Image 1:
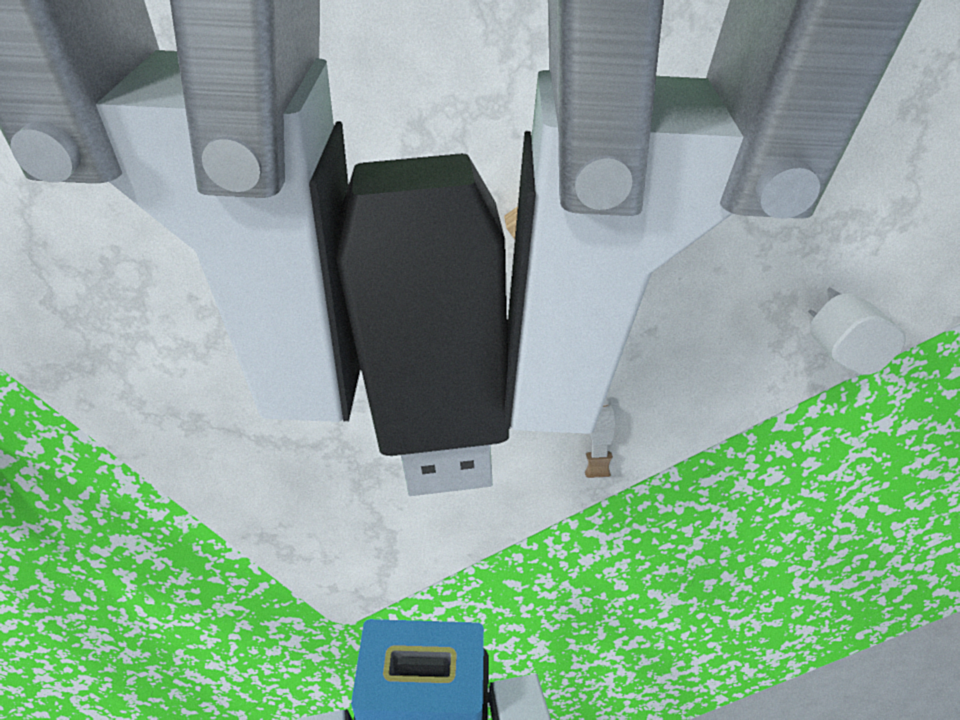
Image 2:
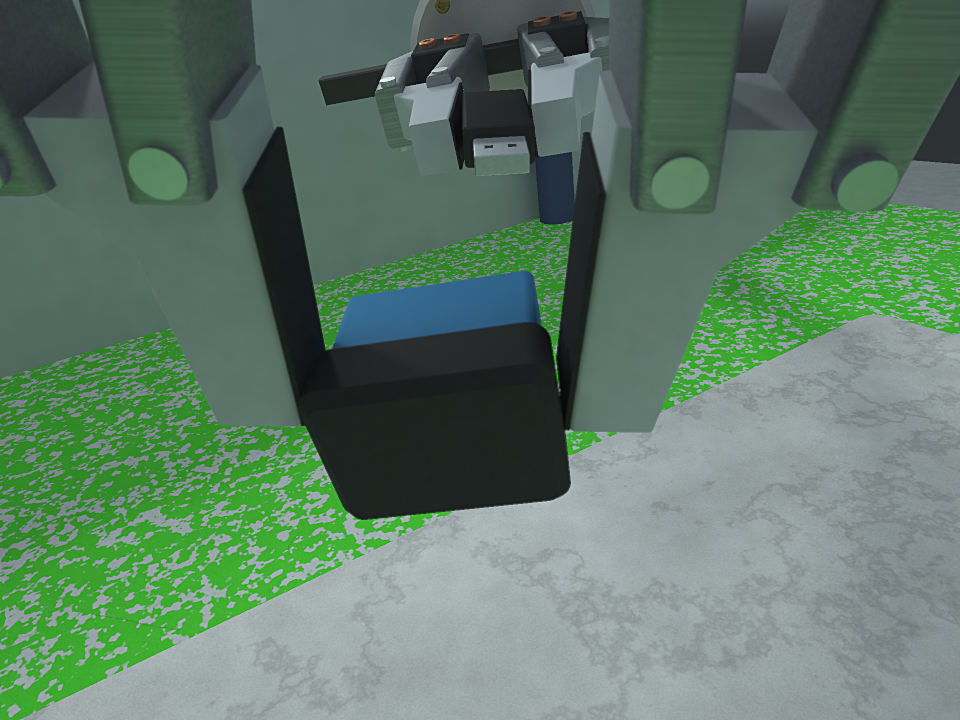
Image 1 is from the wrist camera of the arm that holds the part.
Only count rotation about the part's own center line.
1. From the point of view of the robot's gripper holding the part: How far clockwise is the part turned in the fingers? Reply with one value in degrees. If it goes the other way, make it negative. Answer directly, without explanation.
-8
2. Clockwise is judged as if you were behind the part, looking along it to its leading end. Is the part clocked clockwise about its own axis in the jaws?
No
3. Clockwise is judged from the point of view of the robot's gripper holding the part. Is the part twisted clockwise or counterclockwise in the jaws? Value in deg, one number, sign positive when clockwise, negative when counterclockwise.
-8
